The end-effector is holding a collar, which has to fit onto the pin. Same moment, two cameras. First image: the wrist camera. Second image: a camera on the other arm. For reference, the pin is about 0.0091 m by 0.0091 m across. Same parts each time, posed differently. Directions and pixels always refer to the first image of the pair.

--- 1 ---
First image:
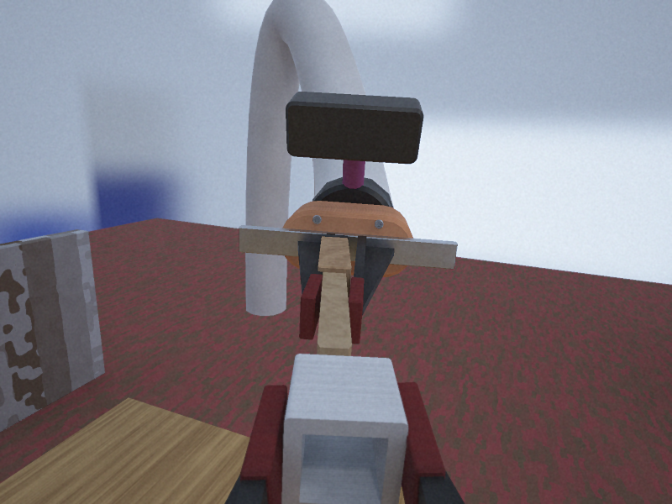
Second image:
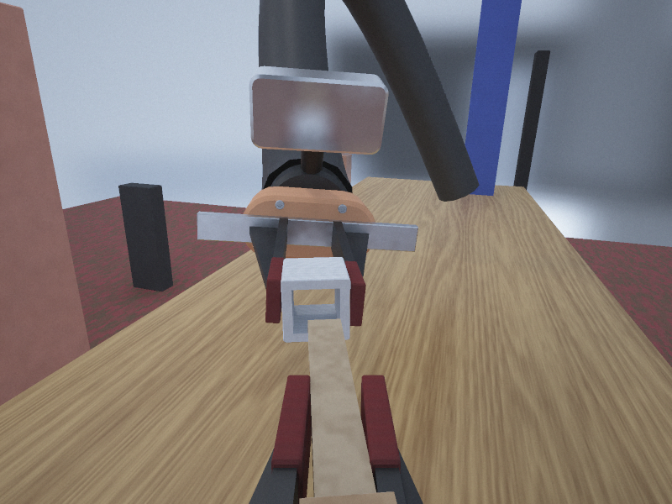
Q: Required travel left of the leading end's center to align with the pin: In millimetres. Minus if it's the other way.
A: 1.6

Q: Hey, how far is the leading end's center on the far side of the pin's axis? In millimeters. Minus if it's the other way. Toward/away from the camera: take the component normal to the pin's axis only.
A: 0.5
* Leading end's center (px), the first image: [340, 396]

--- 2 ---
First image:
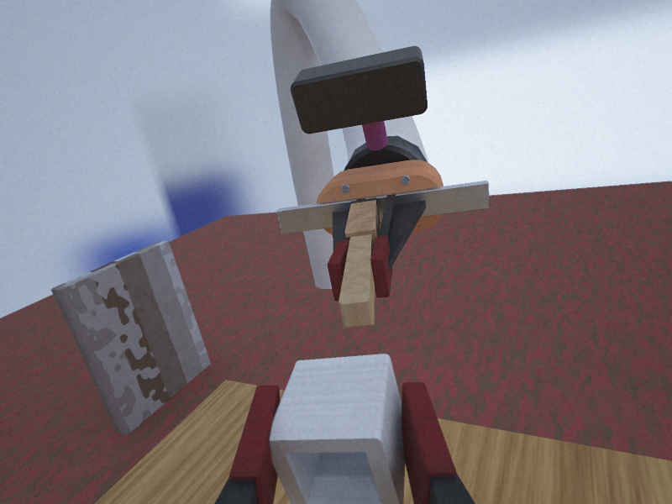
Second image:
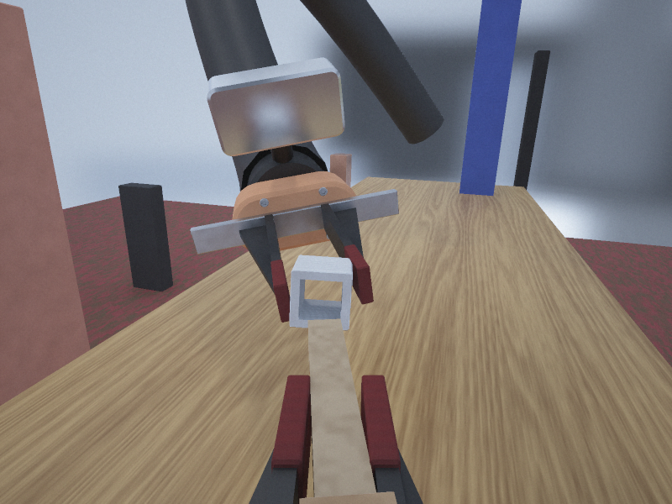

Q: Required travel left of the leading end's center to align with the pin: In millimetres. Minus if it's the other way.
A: 0.6

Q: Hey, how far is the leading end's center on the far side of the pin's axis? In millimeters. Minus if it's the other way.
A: 3.5
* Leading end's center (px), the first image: [352, 393]
